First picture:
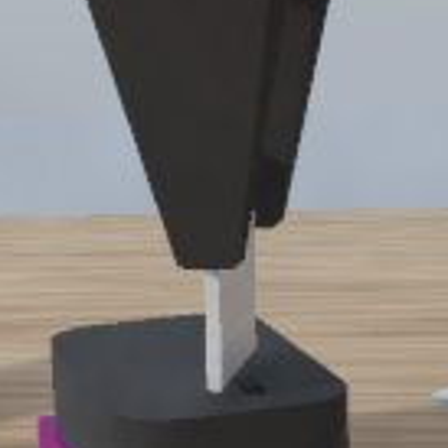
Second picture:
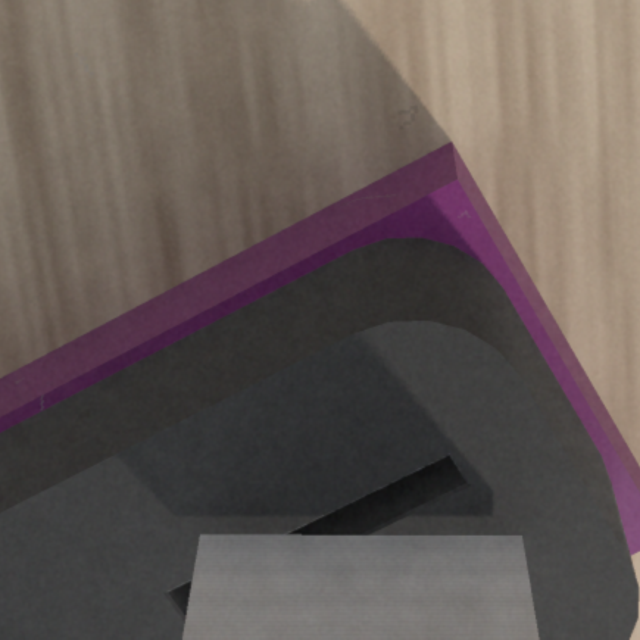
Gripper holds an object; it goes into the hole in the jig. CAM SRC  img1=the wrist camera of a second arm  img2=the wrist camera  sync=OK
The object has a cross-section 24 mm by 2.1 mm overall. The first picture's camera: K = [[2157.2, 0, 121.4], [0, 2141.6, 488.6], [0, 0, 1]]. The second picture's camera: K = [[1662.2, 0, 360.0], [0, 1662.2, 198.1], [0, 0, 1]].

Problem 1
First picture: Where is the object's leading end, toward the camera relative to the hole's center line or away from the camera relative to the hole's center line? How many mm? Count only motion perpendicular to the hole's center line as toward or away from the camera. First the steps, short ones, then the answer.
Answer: The first picture: leading end at (232, 369), hole at (234, 373)
The second picture: leading end at (361, 545), hole at (315, 540)
Let g be the gap along the axis, d the offset away from the first picture's camera, and s the offset to the right in the first picture
s ≈ -0.3 mm
In the first picture it looks 0.6 mm out along the axis: 0.96 g + 0.27 d = 0.6
In the second picture it looks 3.5 mm across the axis (right is positive): -0.96 d - 0.28 s = 3.5
Solving: g = 1.6 mm, d = -3.6 mm
So: 3.6 mm toward
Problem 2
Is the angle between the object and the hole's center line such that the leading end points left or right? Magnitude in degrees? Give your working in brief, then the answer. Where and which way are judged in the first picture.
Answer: Leading end at (232, 369)
10 mm back along its center line: (231, 305)
If it were straight, that would be at (229, 305)
The difference has a component of 1.4 px right
At about 6.73 px/mm, that's 1.4 / 6.73 = 0.2 mm
Its back end leans asin(0.2 / 10) = 1° that way, so its leading end points left
So: 1° left
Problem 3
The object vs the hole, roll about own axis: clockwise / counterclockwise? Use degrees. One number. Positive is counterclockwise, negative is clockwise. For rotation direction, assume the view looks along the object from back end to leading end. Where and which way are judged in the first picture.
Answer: -29
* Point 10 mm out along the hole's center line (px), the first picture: (232, 309)
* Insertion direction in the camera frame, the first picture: [0.06, 0.95, 0.32]
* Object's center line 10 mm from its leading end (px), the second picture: (360, 624)
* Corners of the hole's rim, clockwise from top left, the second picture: (167, 593), (449, 456), (467, 484), (186, 619)
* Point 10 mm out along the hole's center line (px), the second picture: (311, 619)
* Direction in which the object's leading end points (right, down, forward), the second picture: [0.00, -0.35, 0.94]
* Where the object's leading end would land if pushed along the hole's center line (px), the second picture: (361, 534)
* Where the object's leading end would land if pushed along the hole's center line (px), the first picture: (232, 379)
